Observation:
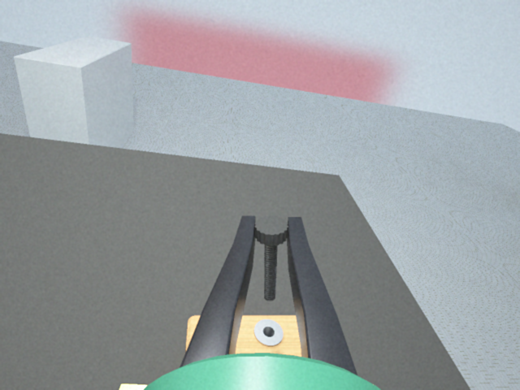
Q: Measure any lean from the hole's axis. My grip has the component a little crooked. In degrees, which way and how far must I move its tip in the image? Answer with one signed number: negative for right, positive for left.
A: 10°

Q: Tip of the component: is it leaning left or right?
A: Right.

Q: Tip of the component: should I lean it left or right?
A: Left.

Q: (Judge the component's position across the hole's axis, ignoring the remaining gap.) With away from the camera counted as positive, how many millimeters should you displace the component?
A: 2 mm

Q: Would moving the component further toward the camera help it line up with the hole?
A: No

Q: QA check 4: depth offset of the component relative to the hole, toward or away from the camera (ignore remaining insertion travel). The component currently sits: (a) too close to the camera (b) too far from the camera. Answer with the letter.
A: a

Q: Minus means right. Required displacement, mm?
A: -6 mm

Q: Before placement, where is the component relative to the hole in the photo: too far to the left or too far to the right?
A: It's too far to the left.

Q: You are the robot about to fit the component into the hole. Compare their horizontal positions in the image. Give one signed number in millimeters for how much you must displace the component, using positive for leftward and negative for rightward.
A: -6 mm
